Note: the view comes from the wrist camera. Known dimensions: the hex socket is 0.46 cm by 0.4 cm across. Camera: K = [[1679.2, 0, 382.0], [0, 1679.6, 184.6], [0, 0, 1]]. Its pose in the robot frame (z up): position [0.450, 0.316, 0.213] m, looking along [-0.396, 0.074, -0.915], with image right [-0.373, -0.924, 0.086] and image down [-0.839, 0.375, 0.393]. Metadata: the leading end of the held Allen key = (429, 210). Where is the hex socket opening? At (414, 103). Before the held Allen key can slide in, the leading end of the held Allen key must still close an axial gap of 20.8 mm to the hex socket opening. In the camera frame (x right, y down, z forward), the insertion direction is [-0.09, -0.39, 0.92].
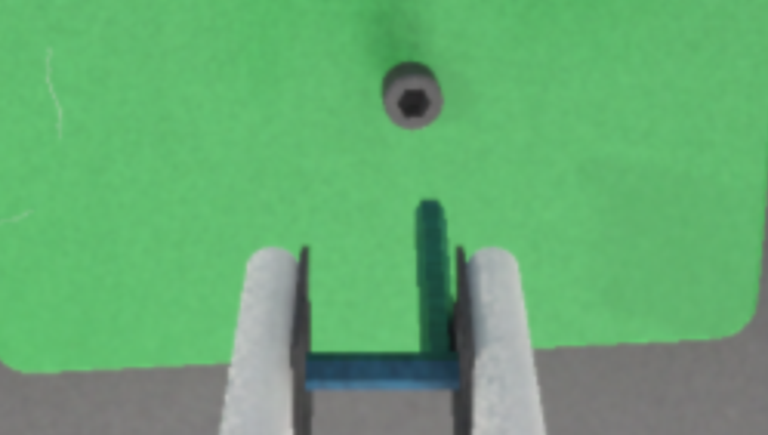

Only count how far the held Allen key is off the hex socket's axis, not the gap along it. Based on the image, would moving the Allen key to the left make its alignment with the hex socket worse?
Yes
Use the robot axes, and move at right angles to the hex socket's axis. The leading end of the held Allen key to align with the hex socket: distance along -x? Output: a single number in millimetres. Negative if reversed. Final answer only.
-5.2
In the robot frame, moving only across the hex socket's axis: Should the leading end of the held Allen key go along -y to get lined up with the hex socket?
Yes
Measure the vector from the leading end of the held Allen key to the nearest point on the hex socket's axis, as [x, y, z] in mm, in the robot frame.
[5.2, -2.4, 0.0]
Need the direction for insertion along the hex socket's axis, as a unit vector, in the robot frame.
[0.00, 0.00, -1.00]
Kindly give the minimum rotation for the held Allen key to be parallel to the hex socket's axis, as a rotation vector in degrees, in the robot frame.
[5, -1, 0]
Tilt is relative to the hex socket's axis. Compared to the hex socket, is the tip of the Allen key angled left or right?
Right.
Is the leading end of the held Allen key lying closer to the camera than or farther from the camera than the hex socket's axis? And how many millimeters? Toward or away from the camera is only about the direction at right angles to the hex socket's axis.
Farther, 5.5 mm
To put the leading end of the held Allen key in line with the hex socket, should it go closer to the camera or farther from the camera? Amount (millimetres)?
Closer, 5.5 mm
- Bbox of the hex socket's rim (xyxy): [397, 88, 430, 118]
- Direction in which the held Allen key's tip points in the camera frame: [0.00, -0.41, 0.91]
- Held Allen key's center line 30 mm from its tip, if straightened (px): (462, 329)
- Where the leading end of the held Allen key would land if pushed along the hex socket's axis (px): (411, 145)
